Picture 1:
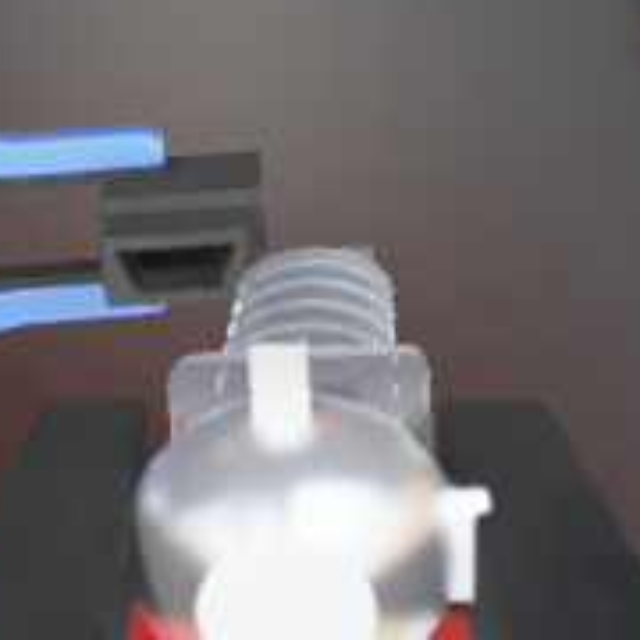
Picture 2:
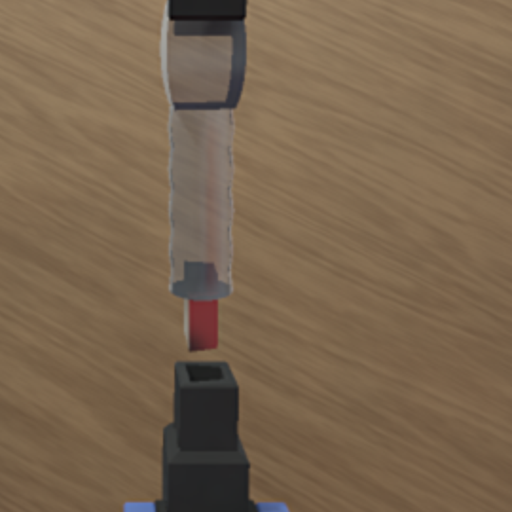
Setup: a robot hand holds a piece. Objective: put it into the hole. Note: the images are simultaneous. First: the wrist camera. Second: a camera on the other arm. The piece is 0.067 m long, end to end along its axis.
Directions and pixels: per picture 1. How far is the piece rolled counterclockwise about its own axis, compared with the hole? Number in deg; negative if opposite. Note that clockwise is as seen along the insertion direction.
0
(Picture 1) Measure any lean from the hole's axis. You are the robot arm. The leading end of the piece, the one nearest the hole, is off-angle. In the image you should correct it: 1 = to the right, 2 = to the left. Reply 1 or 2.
2
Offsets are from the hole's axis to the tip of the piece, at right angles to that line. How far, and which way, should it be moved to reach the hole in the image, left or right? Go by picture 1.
15 mm left
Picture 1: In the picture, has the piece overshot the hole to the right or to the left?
It has overshot to the right.
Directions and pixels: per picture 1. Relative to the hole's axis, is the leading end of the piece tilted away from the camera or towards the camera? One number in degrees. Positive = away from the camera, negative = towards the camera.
+1
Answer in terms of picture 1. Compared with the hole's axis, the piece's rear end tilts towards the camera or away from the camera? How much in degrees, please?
towards, 1 deg
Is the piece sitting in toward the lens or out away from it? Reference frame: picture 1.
in
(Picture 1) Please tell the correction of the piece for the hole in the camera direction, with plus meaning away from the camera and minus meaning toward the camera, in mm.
+1 mm
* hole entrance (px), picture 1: (177, 269)
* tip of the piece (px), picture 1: (316, 268)
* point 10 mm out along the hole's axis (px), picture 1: (172, 302)
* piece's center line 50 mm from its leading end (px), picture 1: (297, 485)
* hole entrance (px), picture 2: (205, 372)
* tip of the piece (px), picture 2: (200, 341)
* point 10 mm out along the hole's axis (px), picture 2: (206, 299)
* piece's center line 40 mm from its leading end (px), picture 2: (201, 60)
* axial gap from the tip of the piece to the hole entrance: 1 mm
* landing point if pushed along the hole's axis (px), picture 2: (200, 351)
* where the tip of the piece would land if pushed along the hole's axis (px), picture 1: (316, 263)
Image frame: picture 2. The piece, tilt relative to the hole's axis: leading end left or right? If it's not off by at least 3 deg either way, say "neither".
neither
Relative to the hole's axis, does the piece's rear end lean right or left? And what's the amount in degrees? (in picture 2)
left, 1 deg
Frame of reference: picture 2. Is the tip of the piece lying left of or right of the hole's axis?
left
